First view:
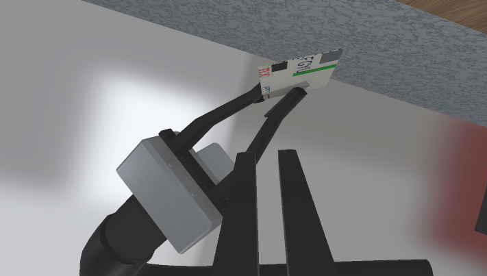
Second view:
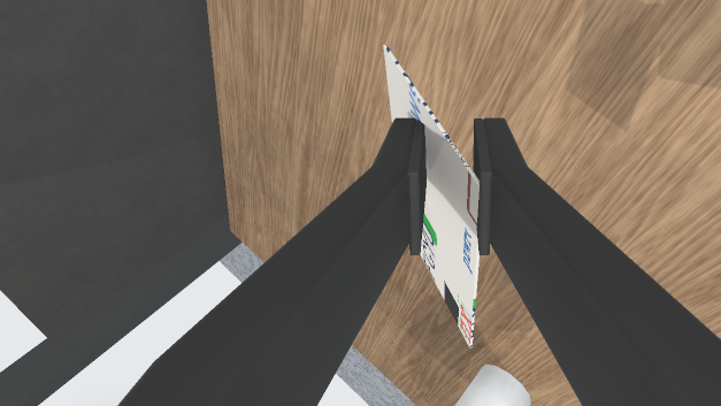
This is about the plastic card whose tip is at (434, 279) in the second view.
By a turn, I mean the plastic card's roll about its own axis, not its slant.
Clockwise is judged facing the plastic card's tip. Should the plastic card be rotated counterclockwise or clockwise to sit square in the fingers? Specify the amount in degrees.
counterclockwise, 27 degrees
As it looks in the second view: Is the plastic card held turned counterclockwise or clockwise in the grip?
counterclockwise
